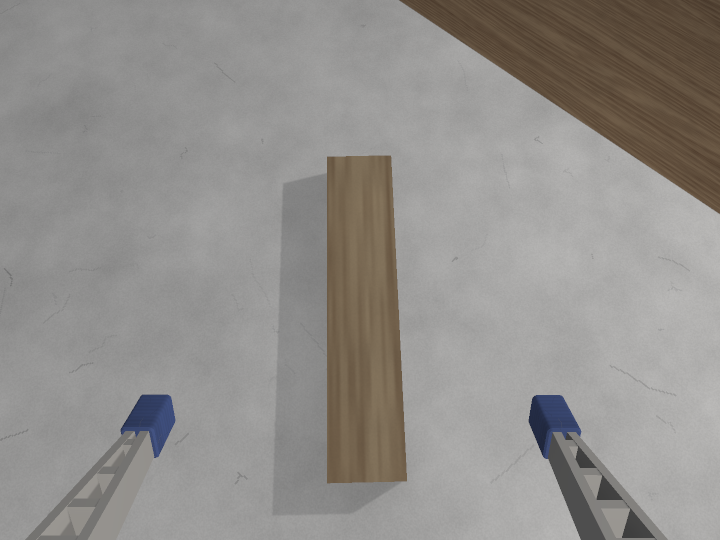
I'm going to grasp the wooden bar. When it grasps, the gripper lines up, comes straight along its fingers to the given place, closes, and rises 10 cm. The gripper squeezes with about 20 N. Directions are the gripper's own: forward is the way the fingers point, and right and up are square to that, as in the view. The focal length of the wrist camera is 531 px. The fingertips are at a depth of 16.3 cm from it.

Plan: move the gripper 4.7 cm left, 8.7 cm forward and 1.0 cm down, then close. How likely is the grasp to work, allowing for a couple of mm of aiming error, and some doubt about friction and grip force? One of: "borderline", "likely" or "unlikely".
unlikely
